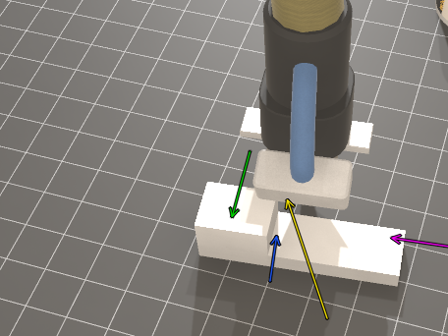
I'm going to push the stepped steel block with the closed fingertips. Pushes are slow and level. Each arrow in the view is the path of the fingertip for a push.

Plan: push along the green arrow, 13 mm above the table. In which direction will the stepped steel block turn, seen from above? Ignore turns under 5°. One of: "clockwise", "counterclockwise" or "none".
counterclockwise
